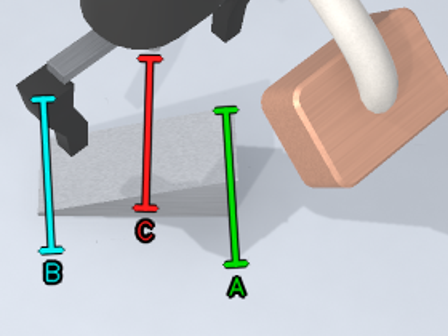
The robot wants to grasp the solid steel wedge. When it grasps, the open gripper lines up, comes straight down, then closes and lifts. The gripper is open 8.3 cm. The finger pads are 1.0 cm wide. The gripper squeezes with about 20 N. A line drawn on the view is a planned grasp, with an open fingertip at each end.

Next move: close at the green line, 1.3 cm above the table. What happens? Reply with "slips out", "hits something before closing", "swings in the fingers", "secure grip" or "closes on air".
secure grip
